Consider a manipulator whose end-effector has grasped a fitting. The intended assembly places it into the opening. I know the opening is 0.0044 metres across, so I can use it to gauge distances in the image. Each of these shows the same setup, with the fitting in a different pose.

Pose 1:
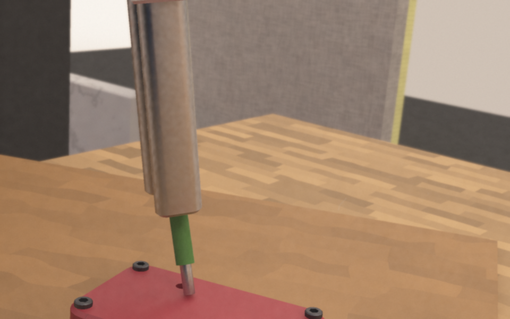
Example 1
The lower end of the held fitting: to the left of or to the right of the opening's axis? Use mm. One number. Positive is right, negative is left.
3

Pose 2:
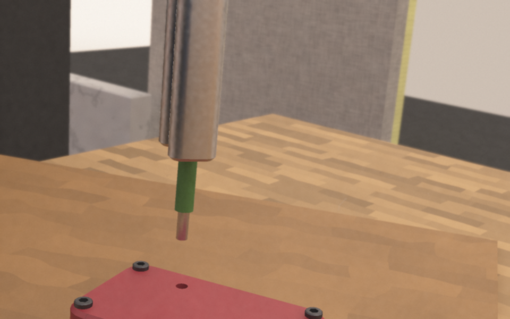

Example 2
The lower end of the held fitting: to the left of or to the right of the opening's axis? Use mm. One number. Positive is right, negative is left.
-1
